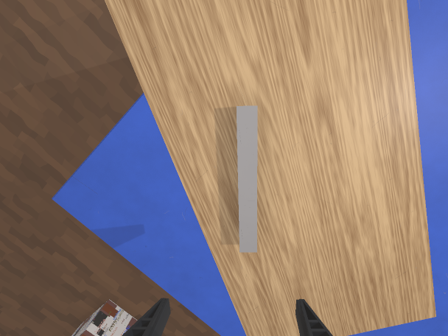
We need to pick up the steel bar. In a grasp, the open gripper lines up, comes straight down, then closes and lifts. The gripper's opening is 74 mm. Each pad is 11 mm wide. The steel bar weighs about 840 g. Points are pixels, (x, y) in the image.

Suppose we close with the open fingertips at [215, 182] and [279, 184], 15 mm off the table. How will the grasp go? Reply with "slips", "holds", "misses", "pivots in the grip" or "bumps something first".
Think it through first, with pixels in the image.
Way in: clear.
The fingers overlap it by 15 mm from their tips.
Width at the pads: 21 mm
Once gripped, the pads press on it head-on.
Weight: about 840 g
Center of mass: [247, 182], 2 mm horizontally from the middle of where it's gripped
The pads can hold that.
Answer: holds
